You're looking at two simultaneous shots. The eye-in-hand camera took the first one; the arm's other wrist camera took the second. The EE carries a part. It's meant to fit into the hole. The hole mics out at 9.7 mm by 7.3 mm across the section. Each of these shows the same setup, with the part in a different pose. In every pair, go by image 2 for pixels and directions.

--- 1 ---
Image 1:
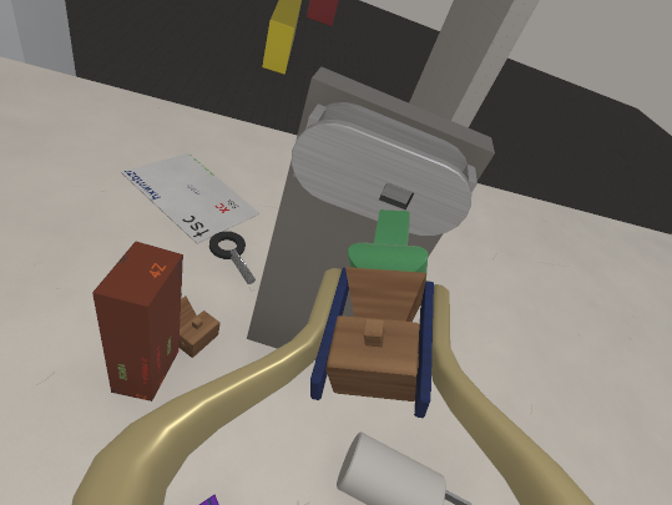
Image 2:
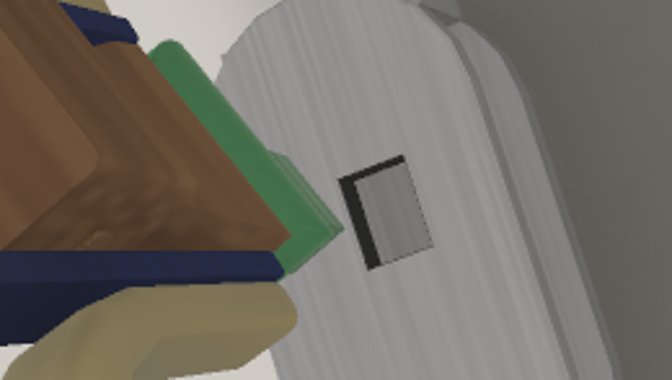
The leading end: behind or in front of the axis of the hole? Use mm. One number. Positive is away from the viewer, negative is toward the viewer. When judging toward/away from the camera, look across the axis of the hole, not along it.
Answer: 2

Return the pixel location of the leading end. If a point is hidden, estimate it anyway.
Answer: (291, 216)

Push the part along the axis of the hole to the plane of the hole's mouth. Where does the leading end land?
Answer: (364, 219)

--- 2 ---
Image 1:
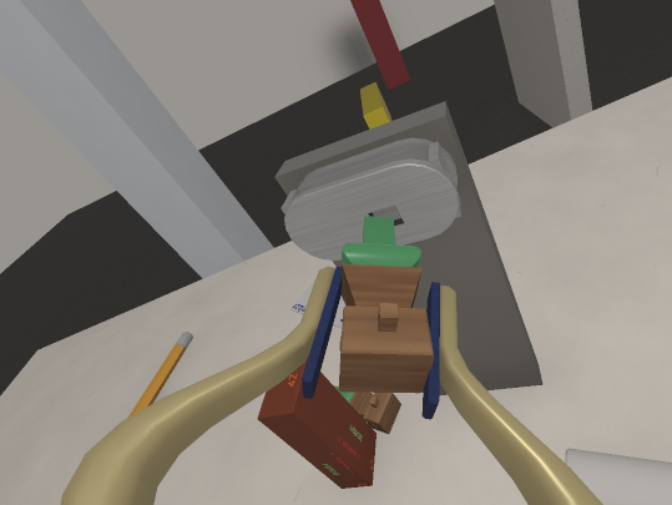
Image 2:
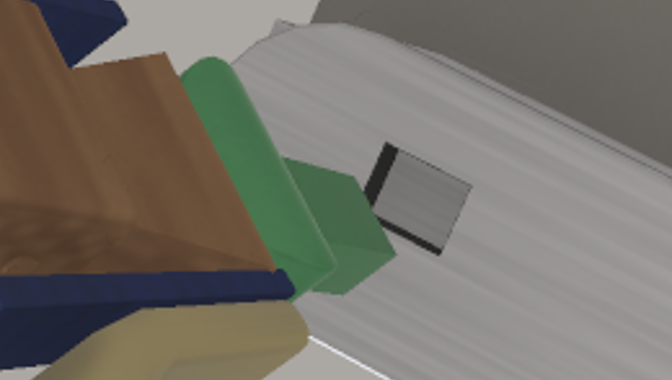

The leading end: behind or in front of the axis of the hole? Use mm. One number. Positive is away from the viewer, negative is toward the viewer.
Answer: 2

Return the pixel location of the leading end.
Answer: (351, 236)

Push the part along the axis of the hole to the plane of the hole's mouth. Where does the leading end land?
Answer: (393, 237)

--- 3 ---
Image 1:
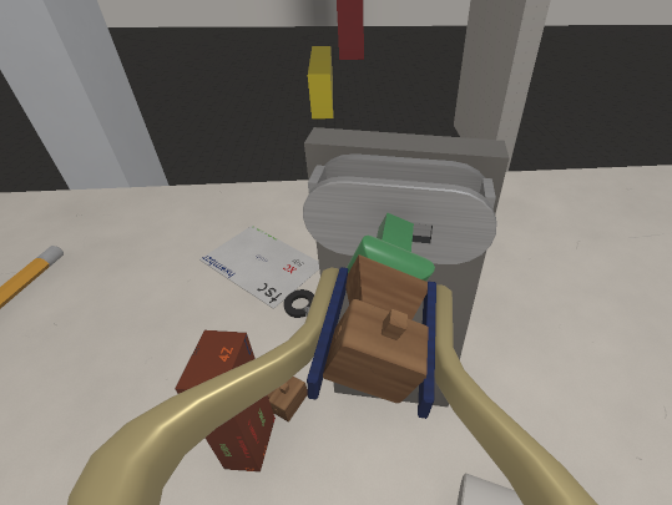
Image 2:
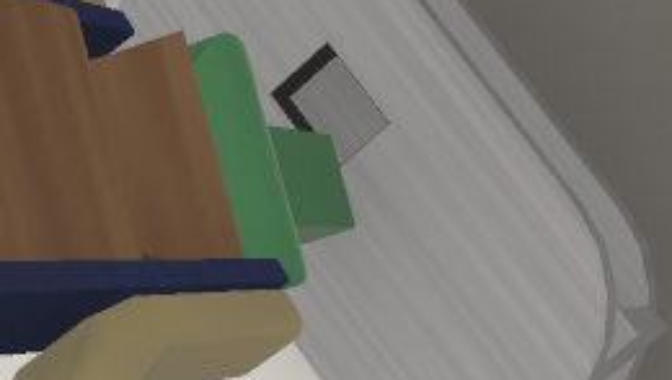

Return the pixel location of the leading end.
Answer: (314, 191)

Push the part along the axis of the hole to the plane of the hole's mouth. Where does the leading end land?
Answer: (329, 193)

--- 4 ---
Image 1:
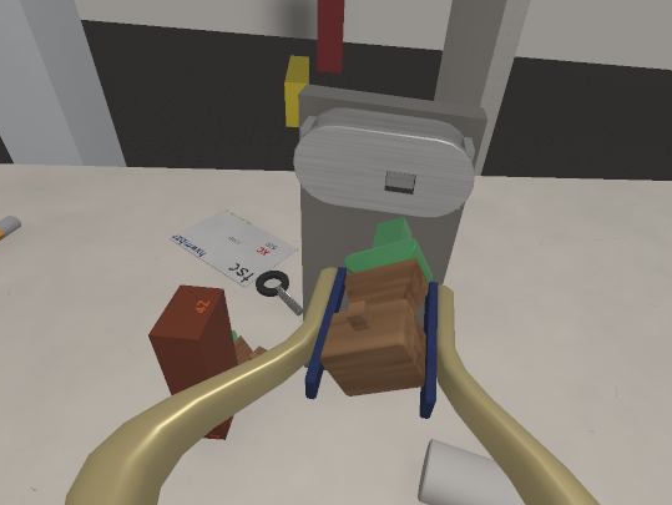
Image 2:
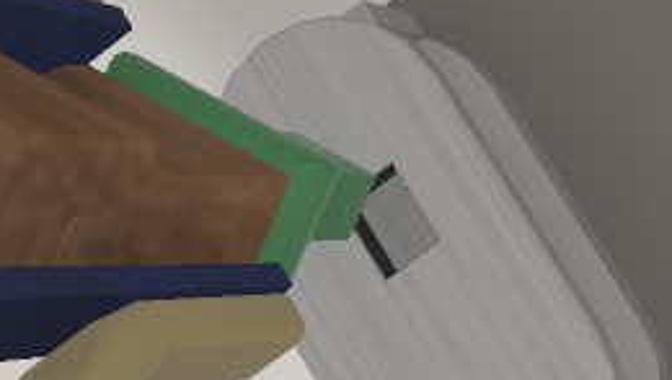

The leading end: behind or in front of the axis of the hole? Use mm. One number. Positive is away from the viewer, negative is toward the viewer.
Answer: -4

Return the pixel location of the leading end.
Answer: (326, 186)

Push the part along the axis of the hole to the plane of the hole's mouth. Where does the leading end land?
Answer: (425, 193)

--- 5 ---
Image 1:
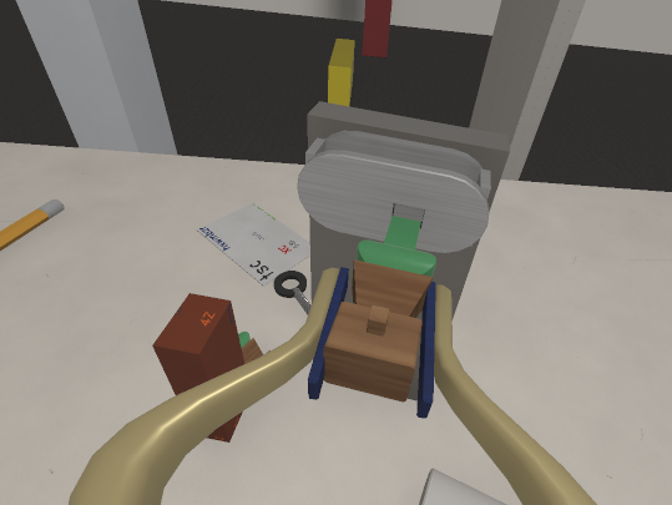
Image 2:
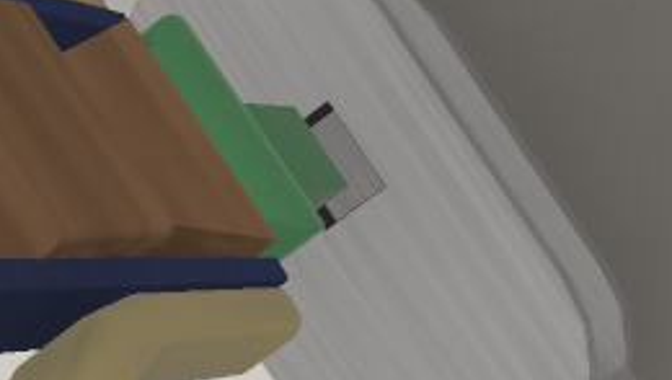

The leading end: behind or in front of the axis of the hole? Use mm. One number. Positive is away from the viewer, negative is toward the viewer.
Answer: 0

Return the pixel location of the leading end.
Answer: (297, 166)

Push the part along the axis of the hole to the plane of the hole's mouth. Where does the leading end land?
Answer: (324, 166)
